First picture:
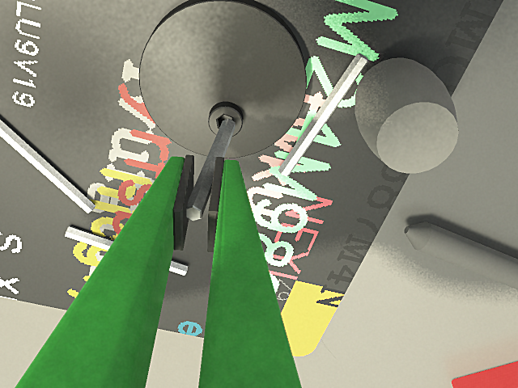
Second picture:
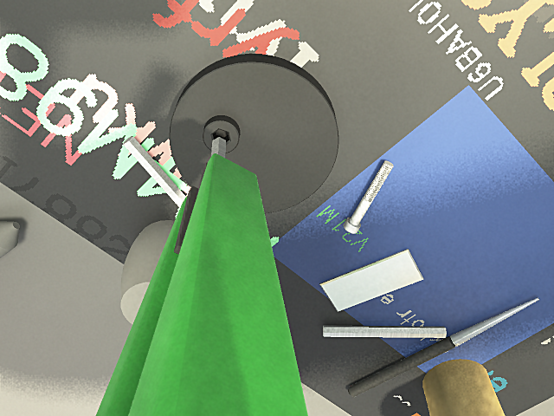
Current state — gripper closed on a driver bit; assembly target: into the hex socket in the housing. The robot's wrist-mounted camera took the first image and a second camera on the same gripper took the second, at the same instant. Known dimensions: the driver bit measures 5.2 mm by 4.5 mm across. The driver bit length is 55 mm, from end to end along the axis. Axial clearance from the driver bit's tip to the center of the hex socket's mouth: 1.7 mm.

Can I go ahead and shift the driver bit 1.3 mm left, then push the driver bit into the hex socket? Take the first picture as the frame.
Not yet. Swing the driver bit's back end 7.2° right, pivoting on its tip. Twist it 11.2° counterclockwise, as seen from its back end. Then make that move, and guide it straight in.
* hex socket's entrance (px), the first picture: [225, 122]
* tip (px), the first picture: [228, 124]
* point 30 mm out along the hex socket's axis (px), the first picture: [220, 166]
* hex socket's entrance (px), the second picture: [220, 138]
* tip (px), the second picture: [219, 143]
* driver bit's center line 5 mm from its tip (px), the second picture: [219, 149]
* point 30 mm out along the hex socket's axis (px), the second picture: [212, 185]
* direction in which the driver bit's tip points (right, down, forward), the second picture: [-0.07, -0.46, 0.88]
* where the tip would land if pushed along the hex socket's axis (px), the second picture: [219, 141]
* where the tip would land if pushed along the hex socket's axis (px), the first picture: [229, 122]
